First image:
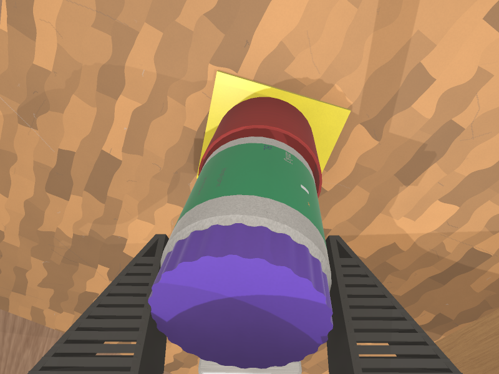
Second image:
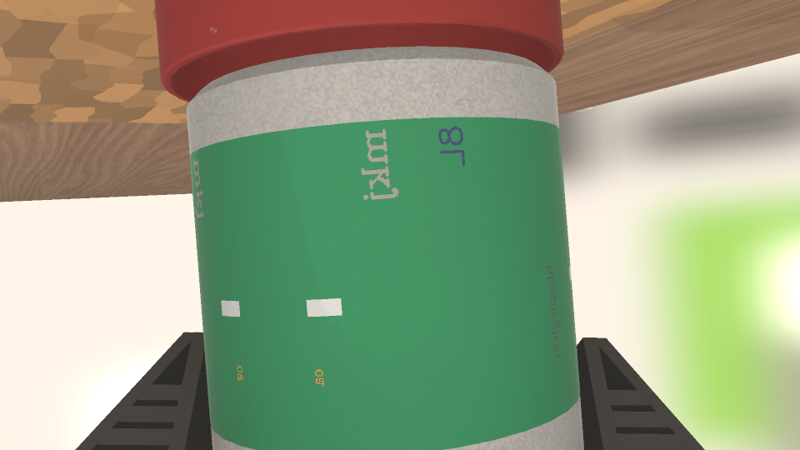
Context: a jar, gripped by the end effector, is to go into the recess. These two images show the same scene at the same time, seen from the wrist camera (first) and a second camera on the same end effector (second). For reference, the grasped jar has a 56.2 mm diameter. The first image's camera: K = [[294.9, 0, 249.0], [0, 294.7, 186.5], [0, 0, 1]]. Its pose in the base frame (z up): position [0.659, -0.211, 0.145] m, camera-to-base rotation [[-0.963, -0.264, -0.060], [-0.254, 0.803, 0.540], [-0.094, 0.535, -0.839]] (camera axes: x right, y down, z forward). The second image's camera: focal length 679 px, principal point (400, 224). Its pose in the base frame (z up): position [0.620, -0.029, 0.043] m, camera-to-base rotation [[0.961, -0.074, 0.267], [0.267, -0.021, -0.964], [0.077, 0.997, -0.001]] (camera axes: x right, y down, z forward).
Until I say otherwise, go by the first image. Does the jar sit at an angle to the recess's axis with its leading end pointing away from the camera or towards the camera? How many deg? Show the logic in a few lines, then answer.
If it were straight, the jar would be seen about 33° from end-on
It's seen about 33° from end-on
Its tail end leans 33 - 33 = 0°
Answer: 0°

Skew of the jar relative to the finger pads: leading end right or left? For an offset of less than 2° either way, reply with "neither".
Right
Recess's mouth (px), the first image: (259, 184)
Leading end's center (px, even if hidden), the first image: (256, 188)
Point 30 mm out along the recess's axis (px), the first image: (254, 222)
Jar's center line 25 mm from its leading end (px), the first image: (252, 219)
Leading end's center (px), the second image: (372, 91)
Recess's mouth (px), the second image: (365, 81)
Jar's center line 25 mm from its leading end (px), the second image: (384, 250)
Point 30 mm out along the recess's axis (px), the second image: (380, 270)
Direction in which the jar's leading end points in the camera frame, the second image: [-0.08, -1.00, 0.00]
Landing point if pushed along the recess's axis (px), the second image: (371, 79)
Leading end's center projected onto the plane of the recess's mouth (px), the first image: (257, 186)

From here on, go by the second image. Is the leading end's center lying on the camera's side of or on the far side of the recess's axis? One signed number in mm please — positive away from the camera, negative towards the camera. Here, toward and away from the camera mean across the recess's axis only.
-1.0

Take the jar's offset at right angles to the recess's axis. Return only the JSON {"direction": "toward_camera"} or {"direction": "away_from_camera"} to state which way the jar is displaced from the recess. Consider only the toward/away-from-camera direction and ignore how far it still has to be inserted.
{"direction": "toward_camera"}
